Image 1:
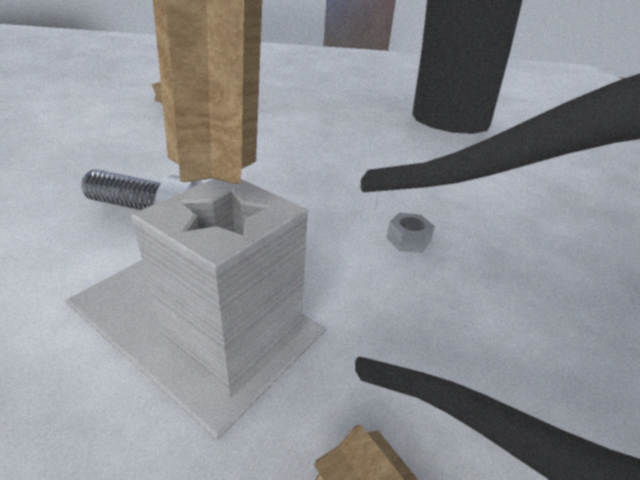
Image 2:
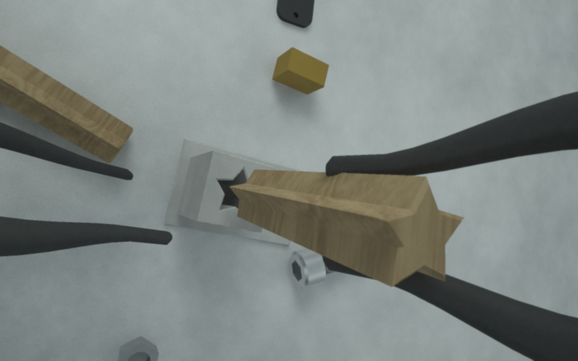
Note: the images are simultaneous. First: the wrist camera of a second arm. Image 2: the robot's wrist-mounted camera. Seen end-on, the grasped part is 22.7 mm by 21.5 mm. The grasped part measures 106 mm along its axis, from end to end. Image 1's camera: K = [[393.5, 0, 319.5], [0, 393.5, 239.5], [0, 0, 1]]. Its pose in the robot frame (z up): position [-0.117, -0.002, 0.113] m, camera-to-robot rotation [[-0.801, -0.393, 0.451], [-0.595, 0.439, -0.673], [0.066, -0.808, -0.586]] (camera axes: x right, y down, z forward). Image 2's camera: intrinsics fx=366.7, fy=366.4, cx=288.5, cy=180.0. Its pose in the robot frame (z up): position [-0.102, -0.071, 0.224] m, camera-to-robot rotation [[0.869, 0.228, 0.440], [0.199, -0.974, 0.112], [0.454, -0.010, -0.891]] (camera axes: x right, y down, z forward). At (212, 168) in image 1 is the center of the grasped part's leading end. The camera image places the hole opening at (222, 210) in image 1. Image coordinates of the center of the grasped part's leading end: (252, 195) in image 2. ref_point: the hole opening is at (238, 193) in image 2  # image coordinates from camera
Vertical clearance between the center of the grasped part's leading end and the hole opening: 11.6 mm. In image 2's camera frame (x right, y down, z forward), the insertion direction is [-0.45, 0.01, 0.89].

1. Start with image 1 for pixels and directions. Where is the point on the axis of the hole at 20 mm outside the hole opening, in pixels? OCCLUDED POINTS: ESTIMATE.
(216, 140)
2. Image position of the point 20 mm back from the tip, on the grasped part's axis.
(210, 89)
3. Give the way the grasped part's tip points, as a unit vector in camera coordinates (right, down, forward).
[-0.13, 0.82, 0.56]
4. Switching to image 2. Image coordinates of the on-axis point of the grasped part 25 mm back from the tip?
(272, 200)
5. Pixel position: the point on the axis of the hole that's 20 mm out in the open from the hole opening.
(253, 193)
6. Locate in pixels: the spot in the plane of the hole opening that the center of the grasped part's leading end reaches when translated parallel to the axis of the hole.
(243, 194)
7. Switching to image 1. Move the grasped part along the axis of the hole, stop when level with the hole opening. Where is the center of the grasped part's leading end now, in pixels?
(216, 207)
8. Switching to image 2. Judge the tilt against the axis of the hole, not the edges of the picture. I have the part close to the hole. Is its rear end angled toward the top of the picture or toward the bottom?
Bottom
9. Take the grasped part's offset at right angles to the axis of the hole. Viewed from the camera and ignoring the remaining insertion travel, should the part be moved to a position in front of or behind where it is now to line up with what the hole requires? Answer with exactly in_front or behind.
in_front
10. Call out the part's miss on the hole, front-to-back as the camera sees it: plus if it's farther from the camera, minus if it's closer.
+3 mm
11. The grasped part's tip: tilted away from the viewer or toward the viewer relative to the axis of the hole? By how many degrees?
2 degrees away
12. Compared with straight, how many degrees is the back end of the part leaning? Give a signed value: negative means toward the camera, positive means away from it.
-2°
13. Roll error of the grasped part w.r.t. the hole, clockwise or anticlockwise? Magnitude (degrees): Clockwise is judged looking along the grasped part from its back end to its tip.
11 degrees anticlockwise
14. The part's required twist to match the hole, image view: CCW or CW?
CW
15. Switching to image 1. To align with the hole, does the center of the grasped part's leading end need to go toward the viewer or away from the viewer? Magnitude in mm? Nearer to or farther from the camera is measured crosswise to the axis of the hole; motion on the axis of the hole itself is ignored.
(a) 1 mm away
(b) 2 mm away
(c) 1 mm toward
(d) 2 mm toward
d
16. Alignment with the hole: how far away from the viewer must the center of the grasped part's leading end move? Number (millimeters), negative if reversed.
-2
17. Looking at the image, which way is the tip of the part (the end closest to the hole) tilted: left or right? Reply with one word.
left
